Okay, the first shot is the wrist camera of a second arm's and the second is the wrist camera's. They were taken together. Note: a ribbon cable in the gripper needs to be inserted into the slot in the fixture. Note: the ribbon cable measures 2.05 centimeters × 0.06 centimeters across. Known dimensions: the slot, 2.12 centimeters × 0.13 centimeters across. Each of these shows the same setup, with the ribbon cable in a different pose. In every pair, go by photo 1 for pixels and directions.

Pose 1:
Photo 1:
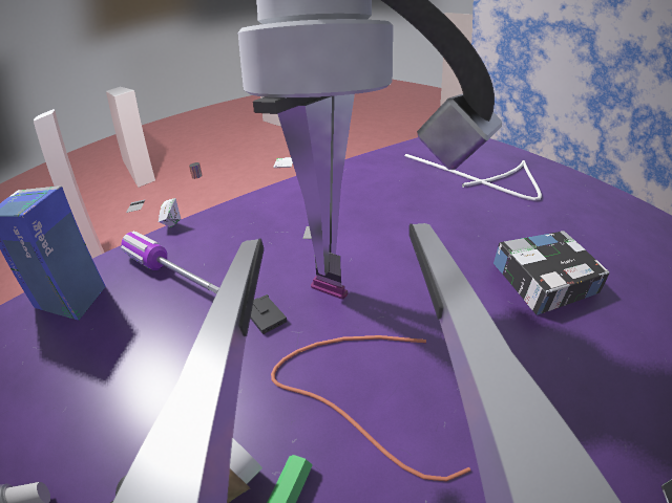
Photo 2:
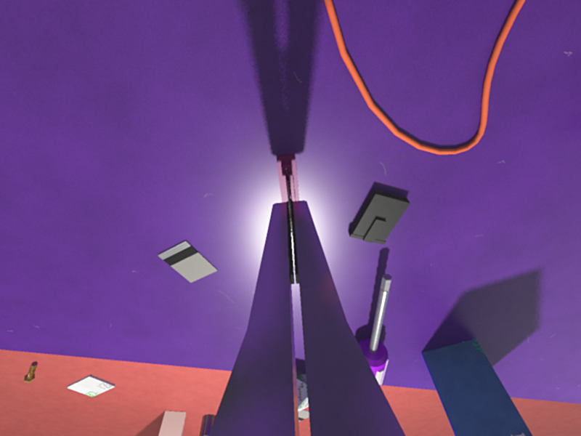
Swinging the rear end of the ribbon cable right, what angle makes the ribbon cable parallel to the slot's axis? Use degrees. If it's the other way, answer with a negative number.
0
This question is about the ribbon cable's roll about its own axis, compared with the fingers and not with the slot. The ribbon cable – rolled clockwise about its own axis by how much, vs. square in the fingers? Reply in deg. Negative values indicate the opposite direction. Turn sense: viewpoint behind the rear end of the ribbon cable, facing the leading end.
0
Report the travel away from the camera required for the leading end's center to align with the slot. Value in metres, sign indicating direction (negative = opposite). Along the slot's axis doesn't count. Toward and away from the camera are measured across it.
0.000

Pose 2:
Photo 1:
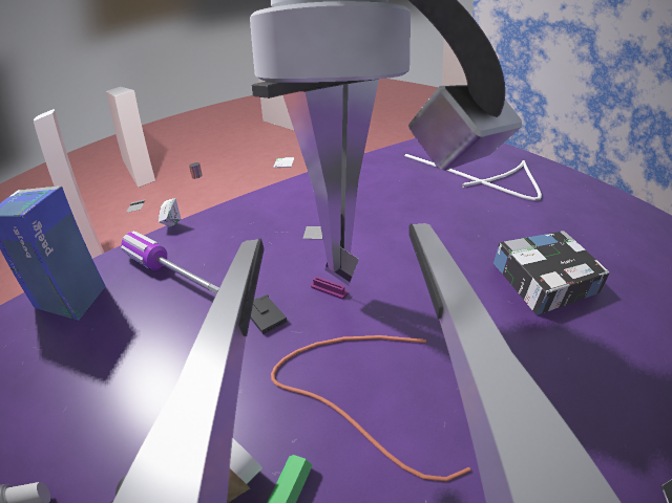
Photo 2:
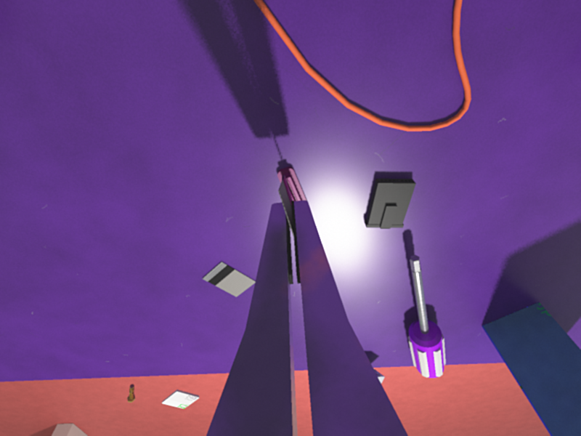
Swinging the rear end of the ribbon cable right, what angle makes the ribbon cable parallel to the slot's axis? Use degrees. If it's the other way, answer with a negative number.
-14
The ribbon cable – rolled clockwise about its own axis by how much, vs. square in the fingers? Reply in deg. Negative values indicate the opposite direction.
-12
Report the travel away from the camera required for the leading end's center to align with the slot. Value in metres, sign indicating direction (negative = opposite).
+0.004
